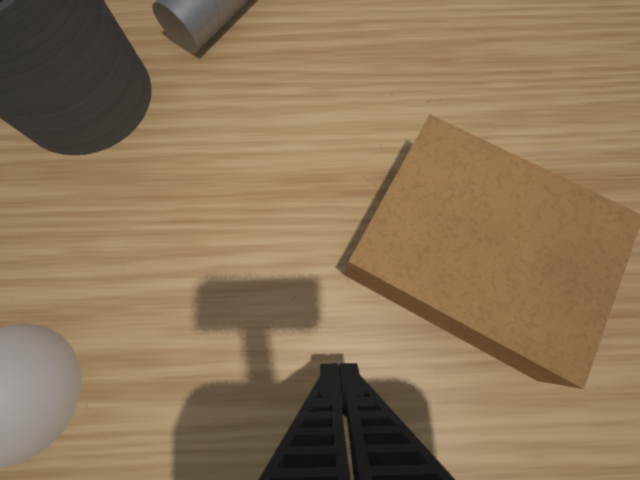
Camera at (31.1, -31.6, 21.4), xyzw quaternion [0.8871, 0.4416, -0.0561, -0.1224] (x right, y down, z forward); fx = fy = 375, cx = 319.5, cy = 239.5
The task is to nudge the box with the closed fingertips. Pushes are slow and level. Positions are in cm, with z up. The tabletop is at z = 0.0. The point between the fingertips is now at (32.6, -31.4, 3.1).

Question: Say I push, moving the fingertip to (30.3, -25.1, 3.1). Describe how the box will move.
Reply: It slides, and turns clockwise by about 15° (seen from above).
